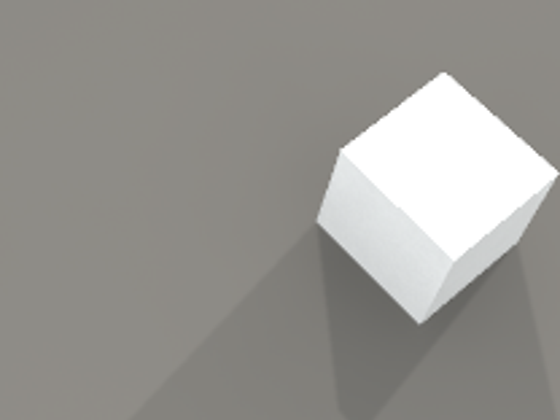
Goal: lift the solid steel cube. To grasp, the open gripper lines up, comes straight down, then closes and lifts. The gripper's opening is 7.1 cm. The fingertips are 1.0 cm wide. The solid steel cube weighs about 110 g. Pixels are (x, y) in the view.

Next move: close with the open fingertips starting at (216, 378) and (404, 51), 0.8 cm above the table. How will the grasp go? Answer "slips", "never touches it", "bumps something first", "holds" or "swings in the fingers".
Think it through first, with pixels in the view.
Way in: clear.
The fingers overlap it by 1.5 cm from their tips.
They meet a corner or a slope.
That's too steep for friction to hold.
Answer: slips
